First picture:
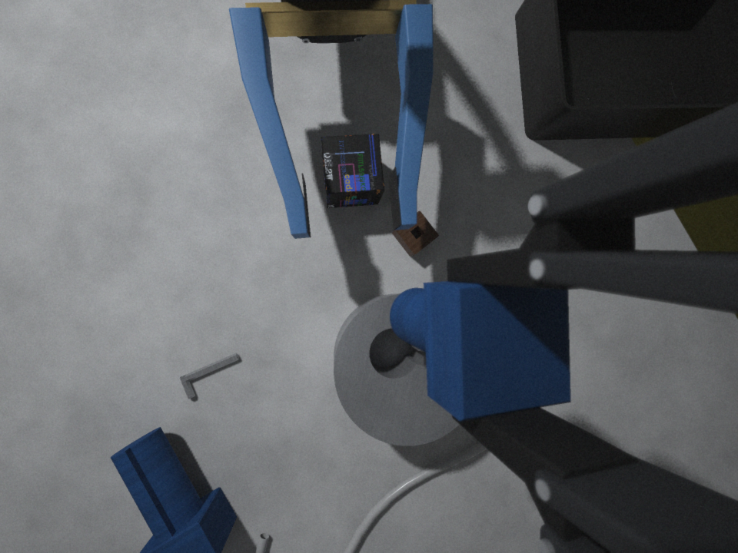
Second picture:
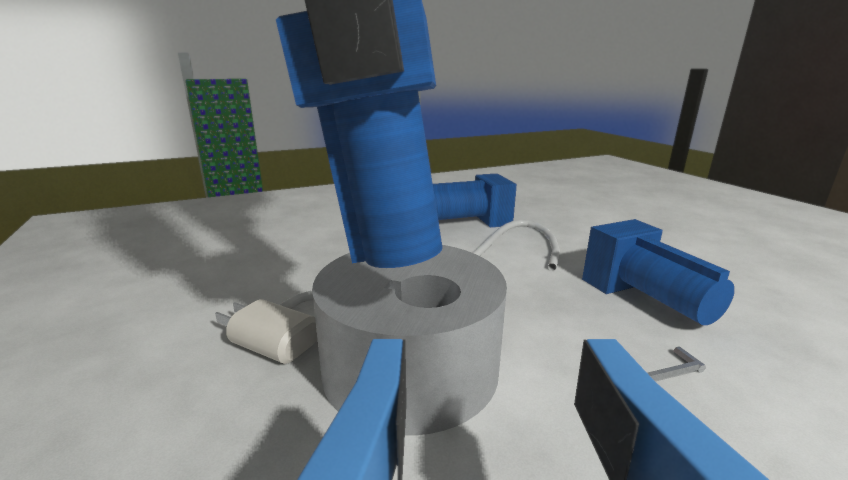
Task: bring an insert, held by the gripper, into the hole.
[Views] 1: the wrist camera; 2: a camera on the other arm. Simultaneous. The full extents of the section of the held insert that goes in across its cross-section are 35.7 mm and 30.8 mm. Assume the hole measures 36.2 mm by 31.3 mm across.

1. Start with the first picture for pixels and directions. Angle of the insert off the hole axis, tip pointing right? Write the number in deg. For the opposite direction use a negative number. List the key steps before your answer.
Tip at (416, 315)
50 mm back along its center line: (462, 330)
If it were straight, that would be at (442, 321)
The difference has a component of 20.4 px right
At about 2.33 px/mm, that's 20.4 / 2.33 = 8.8 mm
Its rear end leans asin(8.8 / 50) = 10° that way, so its tip points left
=> -10
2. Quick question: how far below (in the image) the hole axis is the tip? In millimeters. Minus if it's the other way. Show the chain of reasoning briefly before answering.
Tip at (416, 315), hole at (394, 353)
Gap along the axis ≈ 30.3 mm
Pushed straight in, it lands at (405, 313)
Its miss has a component of 39.9 px up in the image
Scale that way ≈ 1.6 px/mm
Offset = 39.9 / 1.6 = 24.9 mm
=> -24.9
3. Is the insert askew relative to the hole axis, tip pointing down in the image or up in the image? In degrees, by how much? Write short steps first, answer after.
Tip at (416, 315)
50 mm back along its center line: (462, 330)
If it were straight, that would be at (442, 321)
The difference has a component of 8.7 px down in the image
At about 2.4 px/mm, that's 8.7 / 2.4 = 3.6 mm
Its rear end leans asin(3.6 / 50) = 4° that way, so its tip points up in the image
=> Up, 4 degrees
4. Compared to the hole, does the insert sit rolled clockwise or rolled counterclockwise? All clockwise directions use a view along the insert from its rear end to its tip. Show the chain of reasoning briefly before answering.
Across its tip, its midline runs from (415, 288) to (417, 343)
Matched to the hole, that would run from (421, 288) to (410, 342)
So it's rolled about 15° counterclockwise
=> Counterclockwise
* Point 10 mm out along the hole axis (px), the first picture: (396, 355)
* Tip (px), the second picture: (404, 252)
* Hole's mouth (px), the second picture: (427, 290)
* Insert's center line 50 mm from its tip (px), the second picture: (380, 123)
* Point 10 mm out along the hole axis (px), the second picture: (428, 271)
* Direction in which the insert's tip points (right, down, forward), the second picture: [0.16, 0.94, 0.30]
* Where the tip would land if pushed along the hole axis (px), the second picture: (404, 318)
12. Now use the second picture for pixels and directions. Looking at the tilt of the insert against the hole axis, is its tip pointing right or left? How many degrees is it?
Right, 10 degrees
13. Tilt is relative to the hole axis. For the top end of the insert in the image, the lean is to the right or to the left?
left
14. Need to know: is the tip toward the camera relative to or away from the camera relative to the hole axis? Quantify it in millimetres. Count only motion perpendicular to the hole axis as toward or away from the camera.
Toward, 23.9 mm
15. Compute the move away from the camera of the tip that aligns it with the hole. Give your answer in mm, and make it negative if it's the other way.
23.9
